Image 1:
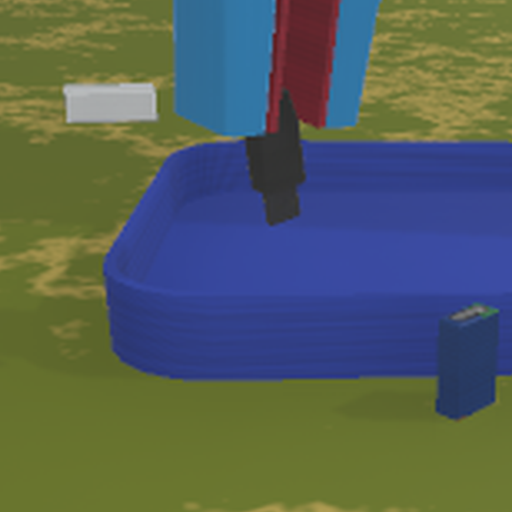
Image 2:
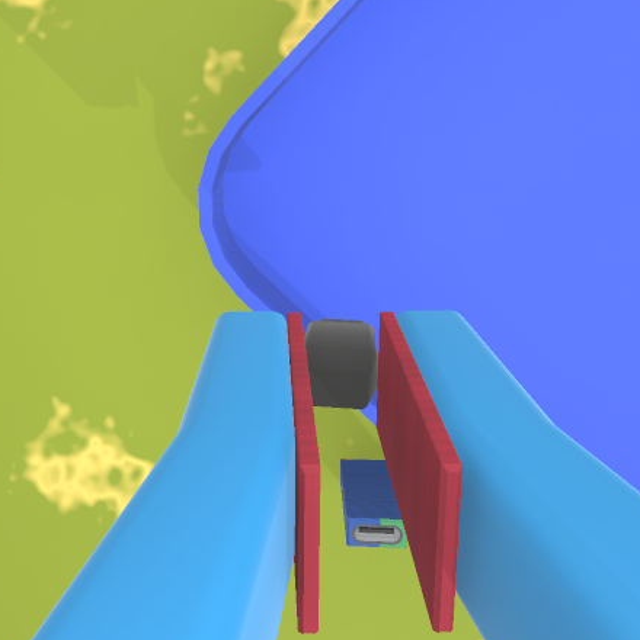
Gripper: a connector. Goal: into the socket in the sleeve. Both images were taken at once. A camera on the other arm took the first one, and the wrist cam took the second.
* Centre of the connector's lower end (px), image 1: [284, 219]
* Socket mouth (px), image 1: [469, 313]
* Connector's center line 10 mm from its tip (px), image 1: [277, 171]
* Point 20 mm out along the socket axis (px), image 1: [473, 209]
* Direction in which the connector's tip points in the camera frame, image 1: [0.06, 0.90, 0.43]
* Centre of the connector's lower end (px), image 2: [341, 326]
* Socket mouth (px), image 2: [377, 534]
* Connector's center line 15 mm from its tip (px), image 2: [339, 358]
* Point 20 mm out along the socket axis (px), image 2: [393, 624]
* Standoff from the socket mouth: 10.4 mm
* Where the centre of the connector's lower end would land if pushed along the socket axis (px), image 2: [338, 306]
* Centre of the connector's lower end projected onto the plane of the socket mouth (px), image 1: [285, 268]
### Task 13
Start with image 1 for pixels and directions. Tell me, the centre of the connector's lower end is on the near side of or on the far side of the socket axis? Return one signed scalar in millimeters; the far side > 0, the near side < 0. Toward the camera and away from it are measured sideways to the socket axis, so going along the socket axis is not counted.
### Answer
25.1
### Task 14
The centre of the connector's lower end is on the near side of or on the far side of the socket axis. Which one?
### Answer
Far side
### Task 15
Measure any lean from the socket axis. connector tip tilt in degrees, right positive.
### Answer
5.4
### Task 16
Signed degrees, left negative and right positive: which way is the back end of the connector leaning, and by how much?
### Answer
-5.4°
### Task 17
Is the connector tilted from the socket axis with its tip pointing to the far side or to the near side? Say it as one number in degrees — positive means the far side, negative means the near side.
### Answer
1.9
